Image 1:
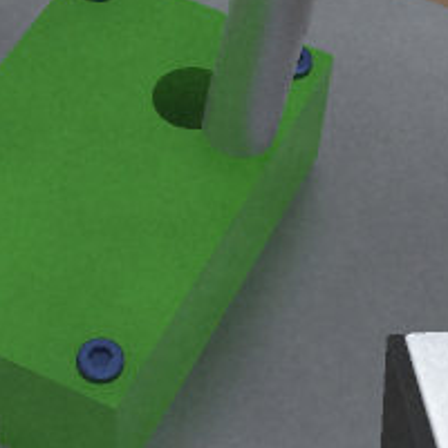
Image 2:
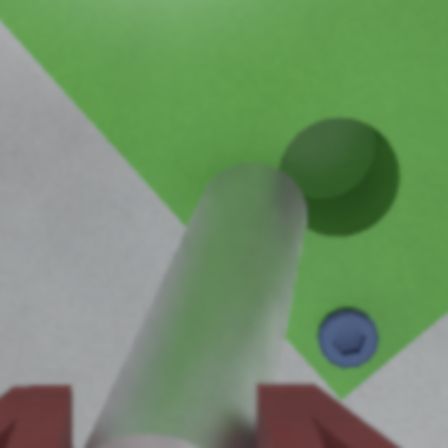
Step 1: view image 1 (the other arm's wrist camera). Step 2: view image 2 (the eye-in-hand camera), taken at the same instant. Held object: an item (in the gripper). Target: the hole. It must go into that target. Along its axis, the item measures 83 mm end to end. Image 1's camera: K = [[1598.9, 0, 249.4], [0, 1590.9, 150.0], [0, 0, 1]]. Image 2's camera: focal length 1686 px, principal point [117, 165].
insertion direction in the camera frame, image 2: [0.02, -0.18, 0.98]
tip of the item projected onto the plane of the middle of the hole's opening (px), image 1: [238, 134]
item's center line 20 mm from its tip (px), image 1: [258, 53]
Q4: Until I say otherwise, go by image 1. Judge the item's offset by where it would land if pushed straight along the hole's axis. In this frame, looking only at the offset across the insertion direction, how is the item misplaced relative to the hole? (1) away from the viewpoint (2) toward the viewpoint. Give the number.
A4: 2
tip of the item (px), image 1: [239, 126]
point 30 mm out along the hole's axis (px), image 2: [372, 237]
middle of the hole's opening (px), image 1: [193, 97]
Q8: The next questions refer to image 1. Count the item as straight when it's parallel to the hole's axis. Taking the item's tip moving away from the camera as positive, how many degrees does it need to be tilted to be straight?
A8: -6°
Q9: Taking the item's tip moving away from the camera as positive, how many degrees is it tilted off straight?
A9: 6°
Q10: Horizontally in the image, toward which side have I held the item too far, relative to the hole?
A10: The right.
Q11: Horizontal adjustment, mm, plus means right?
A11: -7.8 mm
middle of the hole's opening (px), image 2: [338, 177]
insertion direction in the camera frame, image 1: [-0.07, 0.63, 0.77]
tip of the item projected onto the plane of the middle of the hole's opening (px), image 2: [251, 211]
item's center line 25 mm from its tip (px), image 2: [232, 276]
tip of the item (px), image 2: [252, 215]
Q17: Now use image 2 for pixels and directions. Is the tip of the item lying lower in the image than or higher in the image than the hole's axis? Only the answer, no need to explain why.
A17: lower
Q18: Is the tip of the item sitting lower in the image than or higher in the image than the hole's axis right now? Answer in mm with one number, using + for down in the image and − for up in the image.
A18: 3.9
